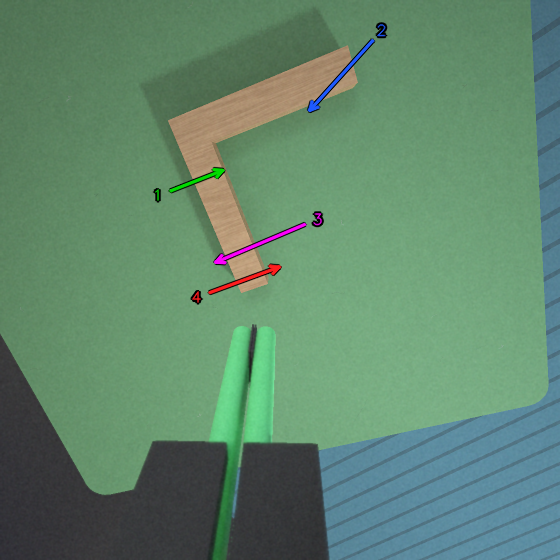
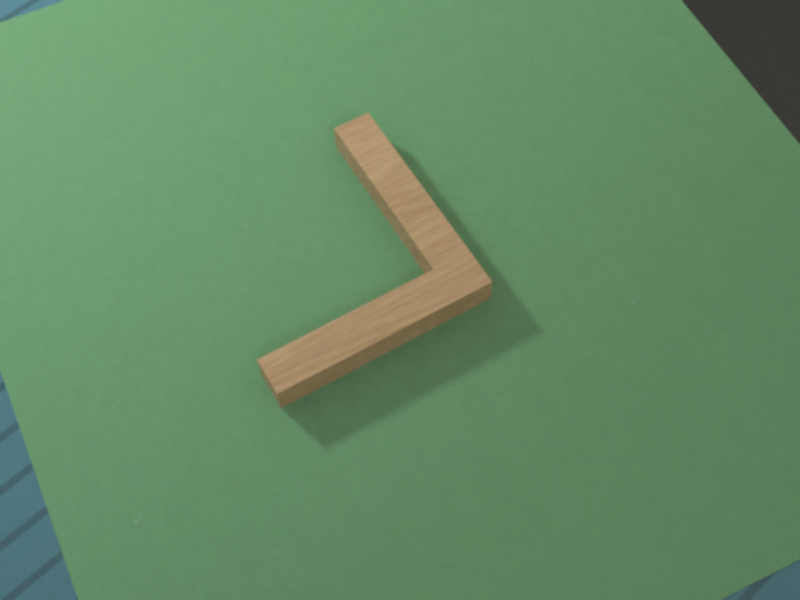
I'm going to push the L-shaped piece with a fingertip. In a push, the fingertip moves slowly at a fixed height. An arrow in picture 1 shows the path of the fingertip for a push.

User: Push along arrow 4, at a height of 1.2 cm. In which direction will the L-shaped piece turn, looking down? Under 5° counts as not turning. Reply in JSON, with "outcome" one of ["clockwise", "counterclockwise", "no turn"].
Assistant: {"outcome": "counterclockwise"}
